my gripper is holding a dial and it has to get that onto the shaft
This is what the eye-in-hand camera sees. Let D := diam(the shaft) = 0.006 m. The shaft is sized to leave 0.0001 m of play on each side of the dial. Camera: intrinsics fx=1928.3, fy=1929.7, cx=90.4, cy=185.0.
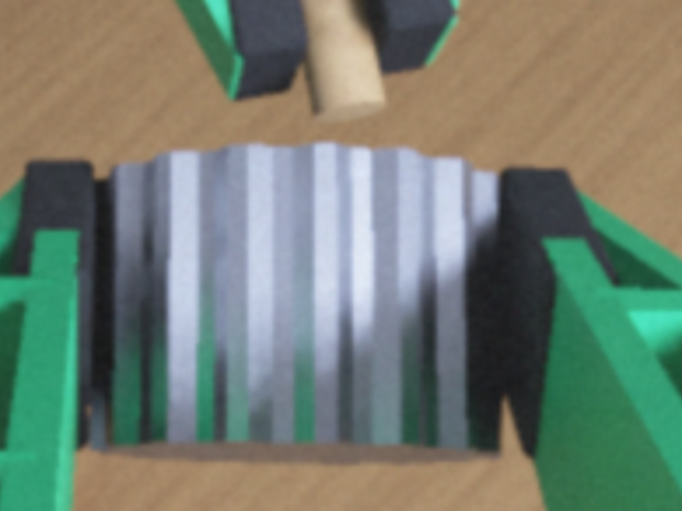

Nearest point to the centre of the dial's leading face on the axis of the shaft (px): (360, 163)
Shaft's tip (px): (349, 112)
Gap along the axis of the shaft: 4.4 mm
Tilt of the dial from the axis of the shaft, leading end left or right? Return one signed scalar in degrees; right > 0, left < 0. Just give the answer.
11.1
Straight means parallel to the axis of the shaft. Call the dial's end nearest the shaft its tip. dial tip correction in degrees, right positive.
-11.1
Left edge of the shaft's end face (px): (313, 119)
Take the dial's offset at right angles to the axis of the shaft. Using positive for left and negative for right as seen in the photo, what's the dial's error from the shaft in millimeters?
+5.6 mm
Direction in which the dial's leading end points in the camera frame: [0.02, -0.98, 0.19]
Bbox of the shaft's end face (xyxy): [313, 101, 385, 122]
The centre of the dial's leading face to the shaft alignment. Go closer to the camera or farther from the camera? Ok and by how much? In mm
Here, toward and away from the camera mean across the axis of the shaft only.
Closer, 3.9 mm
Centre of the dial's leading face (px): (294, 185)
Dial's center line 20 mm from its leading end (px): (294, 428)
